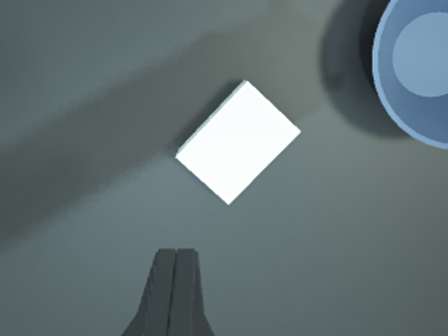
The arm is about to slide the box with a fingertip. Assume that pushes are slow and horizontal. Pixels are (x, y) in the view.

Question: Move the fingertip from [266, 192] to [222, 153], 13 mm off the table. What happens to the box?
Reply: It slides, and turns clockwise by about 35° (seen from above).
